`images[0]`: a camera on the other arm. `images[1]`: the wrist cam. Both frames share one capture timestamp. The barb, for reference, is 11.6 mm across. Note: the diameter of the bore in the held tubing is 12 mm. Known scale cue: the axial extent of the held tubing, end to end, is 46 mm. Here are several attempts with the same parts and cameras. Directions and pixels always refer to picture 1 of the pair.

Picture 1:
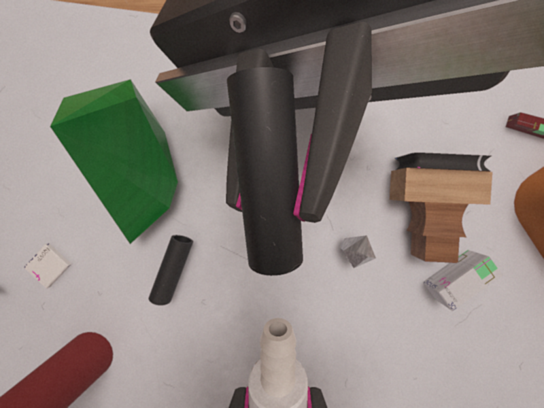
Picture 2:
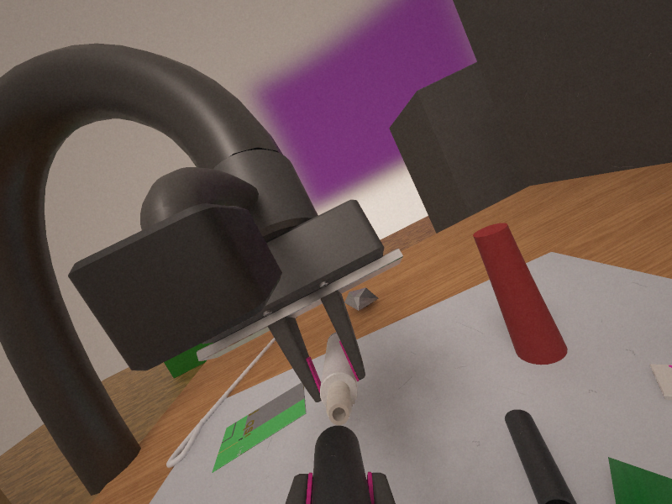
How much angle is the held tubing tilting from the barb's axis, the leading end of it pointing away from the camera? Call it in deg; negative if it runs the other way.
+1.3
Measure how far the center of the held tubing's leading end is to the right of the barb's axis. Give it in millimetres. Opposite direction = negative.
-0.6
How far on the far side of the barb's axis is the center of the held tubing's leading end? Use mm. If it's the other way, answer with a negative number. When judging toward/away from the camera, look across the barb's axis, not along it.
-2.3
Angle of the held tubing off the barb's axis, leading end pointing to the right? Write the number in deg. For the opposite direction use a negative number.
+4.4
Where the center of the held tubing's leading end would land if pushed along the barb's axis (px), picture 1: [276, 335]
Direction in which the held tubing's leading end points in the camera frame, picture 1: [0.08, 0.97, 0.22]

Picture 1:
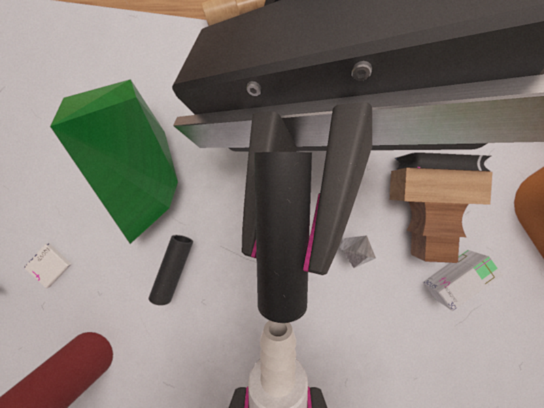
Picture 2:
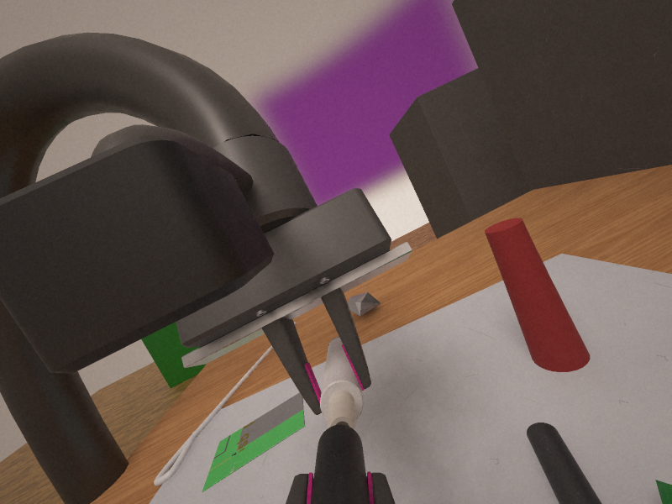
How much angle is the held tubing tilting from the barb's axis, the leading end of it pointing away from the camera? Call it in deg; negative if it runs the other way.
0.0
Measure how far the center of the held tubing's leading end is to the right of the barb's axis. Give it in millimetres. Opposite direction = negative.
+1.3
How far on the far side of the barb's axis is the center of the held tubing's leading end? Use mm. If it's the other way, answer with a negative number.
+0.9
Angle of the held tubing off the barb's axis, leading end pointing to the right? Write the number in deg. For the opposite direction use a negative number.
0.0
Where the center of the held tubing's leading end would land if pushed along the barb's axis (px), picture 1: [282, 326]
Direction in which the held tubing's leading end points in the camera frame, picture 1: [0.00, 0.98, 0.19]

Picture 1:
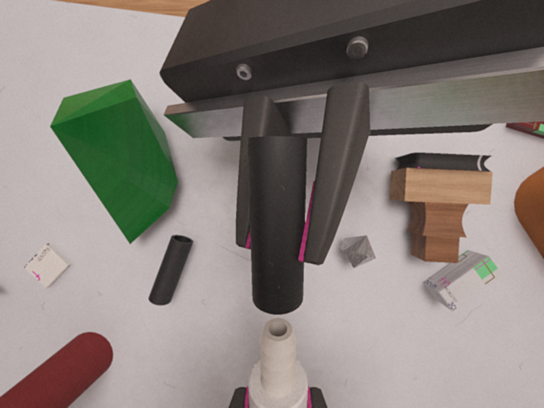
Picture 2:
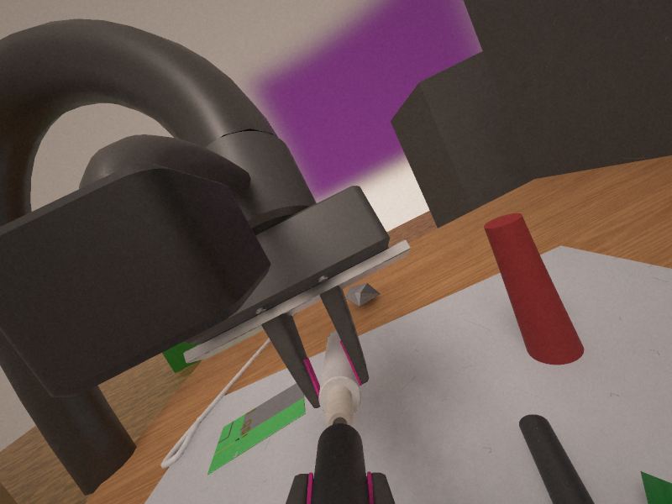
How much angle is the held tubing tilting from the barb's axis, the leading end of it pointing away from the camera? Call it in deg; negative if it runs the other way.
+0.1
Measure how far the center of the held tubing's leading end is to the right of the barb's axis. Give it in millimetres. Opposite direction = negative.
-0.1
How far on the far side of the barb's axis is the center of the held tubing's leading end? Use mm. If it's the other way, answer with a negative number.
-0.1
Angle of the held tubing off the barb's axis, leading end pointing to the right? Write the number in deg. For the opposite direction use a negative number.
+0.1
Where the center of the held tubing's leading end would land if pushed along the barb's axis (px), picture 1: [277, 329]
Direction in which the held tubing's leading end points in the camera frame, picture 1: [0.00, 0.98, 0.20]

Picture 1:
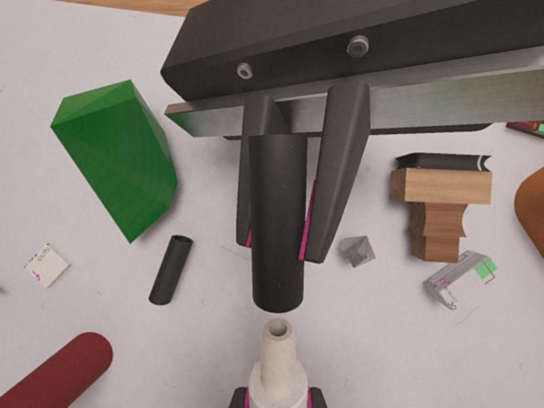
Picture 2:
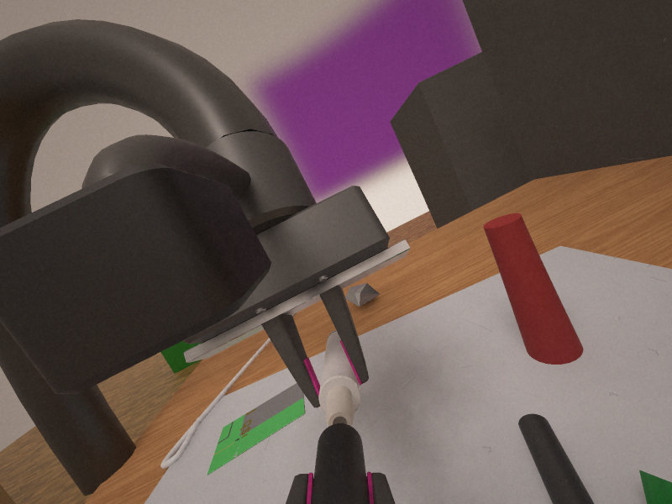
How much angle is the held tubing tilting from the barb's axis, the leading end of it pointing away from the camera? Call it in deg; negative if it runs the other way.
0.0
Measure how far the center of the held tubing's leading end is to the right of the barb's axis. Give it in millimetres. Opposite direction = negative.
0.0
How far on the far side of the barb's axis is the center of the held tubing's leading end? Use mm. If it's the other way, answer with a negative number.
0.0
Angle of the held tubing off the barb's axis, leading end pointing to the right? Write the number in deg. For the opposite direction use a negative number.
0.0
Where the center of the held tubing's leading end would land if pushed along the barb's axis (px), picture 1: [278, 328]
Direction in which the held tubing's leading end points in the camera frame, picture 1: [0.00, 0.98, 0.19]

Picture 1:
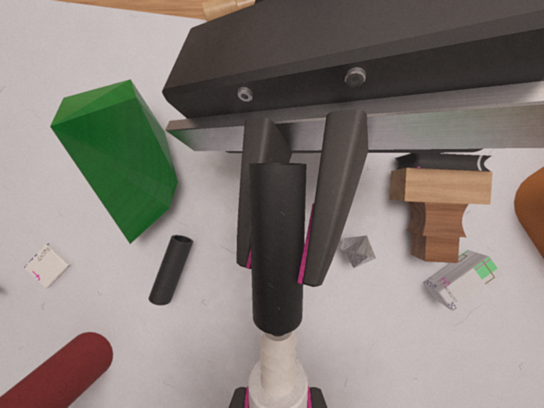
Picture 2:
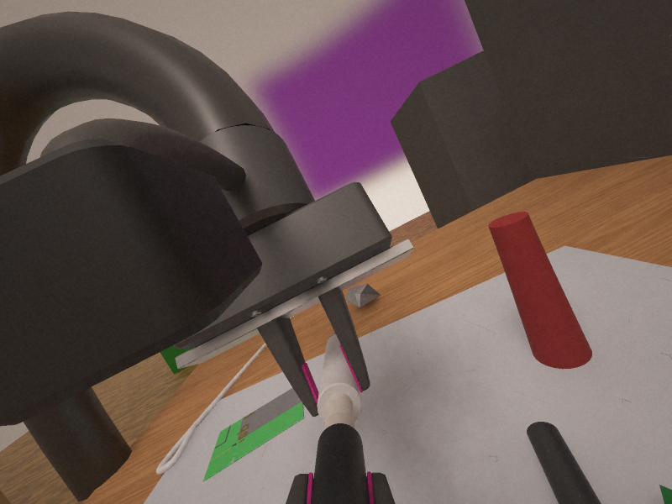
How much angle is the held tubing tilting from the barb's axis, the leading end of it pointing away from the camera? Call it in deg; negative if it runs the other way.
0.0
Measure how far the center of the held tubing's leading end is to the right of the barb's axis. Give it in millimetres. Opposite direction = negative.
-0.1
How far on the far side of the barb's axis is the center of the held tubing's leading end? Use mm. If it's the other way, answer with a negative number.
0.0
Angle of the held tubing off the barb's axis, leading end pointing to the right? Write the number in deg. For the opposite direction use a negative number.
0.0
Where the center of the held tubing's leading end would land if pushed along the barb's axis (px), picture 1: [277, 328]
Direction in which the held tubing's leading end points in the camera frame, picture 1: [0.00, 0.98, 0.19]
